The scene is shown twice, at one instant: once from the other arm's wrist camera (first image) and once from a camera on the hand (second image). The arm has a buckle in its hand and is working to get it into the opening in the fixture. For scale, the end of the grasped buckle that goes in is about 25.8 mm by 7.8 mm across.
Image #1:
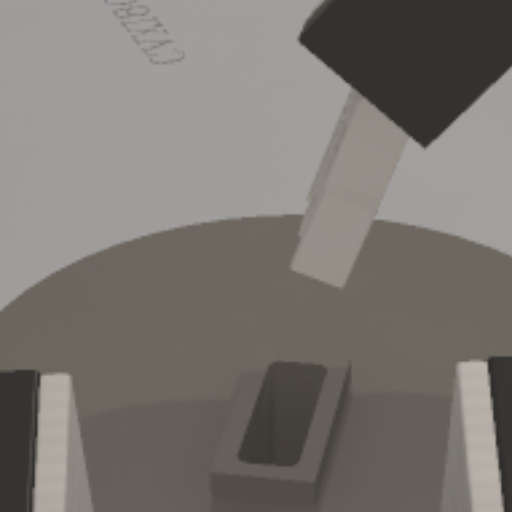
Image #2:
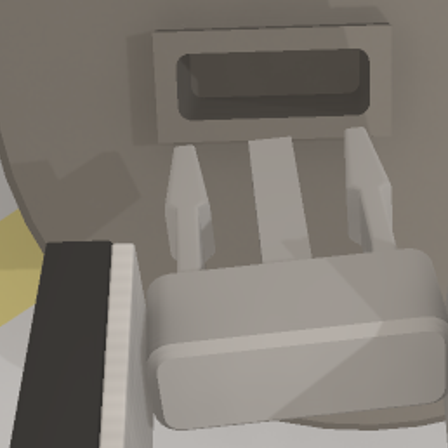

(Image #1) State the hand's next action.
Tilt the buckle's rear end 20° left, pivoting on its leading end. Roll it 3° clockwise, as seen from its rear end. Shift the buckle 6.4 mm left and 1.3 mm farther from the camera. Then slide it straight in.
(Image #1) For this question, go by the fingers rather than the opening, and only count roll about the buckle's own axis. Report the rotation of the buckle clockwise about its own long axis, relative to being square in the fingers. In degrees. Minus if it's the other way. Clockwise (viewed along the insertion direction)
-3
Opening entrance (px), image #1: (283, 411)
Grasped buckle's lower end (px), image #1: (325, 239)
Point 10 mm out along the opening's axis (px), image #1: (282, 356)
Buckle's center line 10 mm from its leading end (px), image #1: (350, 179)
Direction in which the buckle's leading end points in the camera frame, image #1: [-0.32, 0.74, 0.59]
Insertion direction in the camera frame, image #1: [0.03, 0.78, 0.62]
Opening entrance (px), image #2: (273, 84)
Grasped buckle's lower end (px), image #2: (272, 165)
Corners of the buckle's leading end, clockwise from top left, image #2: (173, 146), (365, 126), (368, 183), (181, 203)
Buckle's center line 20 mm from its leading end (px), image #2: (284, 254)
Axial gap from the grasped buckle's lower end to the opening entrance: 30.5 mm
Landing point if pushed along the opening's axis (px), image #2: (274, 131)
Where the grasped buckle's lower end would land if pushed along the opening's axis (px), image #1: (325, 416)
